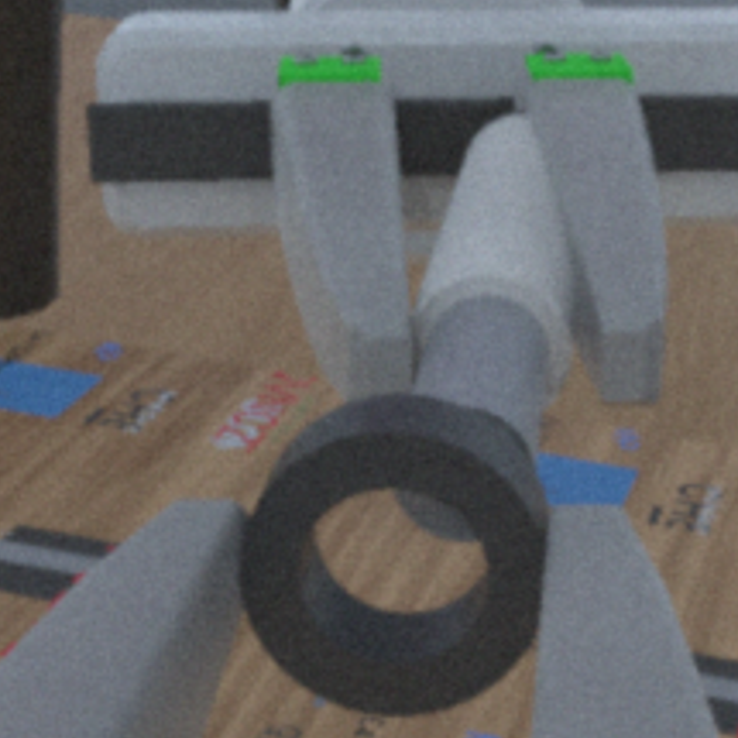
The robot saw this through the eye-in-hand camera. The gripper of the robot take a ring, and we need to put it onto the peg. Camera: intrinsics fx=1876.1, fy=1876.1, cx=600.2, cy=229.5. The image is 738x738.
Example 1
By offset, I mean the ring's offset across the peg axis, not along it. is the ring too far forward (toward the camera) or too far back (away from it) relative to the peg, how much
too far back, 6.1 mm

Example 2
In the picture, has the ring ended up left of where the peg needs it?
Yes
